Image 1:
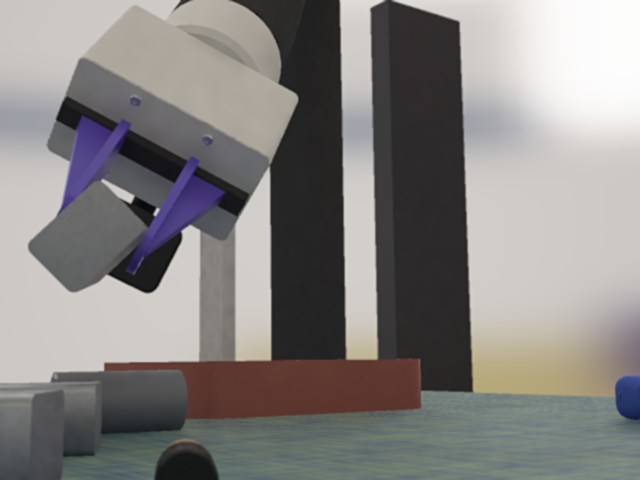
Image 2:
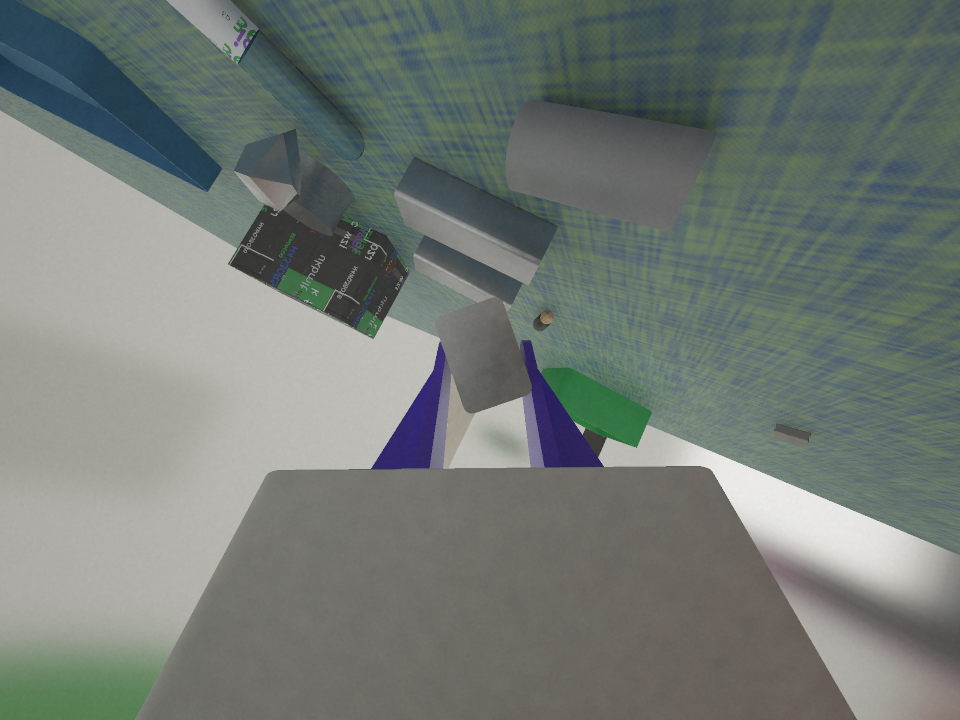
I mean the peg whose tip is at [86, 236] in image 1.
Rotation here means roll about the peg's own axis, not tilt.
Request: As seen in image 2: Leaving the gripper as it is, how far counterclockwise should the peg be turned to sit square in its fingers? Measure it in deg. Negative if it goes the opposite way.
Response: -18
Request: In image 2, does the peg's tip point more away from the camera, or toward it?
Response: away
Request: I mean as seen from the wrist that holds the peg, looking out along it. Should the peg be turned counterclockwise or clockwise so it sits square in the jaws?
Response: clockwise
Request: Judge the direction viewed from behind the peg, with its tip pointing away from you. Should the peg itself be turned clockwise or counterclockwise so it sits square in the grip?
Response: clockwise
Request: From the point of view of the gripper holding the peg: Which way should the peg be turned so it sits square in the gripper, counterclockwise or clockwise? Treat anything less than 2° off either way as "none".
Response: clockwise
